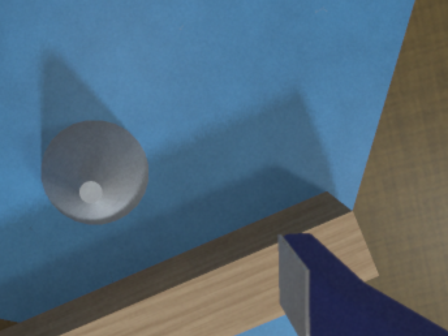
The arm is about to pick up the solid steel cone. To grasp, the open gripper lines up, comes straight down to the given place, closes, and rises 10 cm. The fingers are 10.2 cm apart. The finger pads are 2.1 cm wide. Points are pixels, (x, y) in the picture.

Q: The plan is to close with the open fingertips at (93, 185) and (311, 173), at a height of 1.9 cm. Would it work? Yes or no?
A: No
